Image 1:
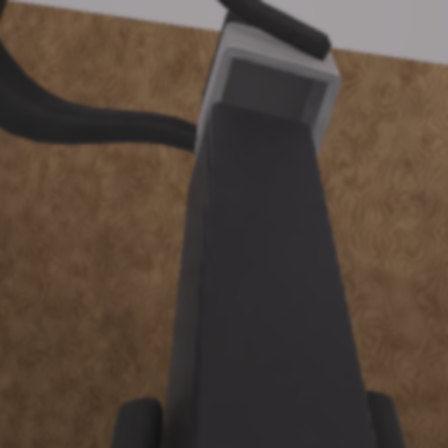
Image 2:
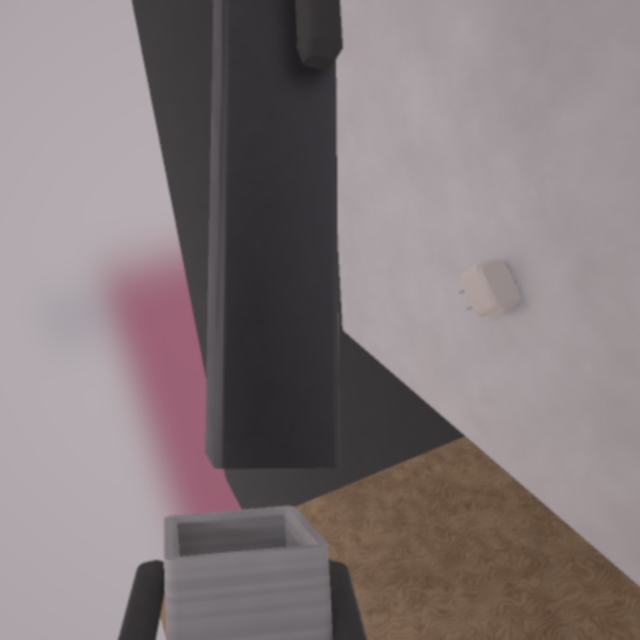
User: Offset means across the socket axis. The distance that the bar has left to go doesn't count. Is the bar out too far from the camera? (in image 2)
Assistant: No
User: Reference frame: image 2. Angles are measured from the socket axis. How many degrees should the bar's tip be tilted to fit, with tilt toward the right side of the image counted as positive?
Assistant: 3.2°
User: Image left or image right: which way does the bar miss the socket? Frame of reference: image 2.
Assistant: Image right
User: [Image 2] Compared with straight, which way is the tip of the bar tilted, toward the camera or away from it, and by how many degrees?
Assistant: Toward the camera, 1.9°
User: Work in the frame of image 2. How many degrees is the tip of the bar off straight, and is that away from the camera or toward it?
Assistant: 1.9°, toward the camera
